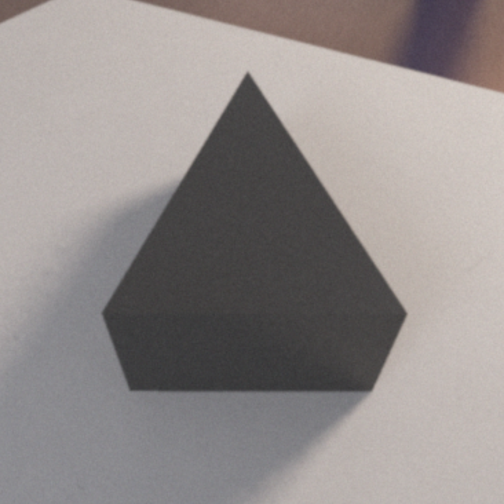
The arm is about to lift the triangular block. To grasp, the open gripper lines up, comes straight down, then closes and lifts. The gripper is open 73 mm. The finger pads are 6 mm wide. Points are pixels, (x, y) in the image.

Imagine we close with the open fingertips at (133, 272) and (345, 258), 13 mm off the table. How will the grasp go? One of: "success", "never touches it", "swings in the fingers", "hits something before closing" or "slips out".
success
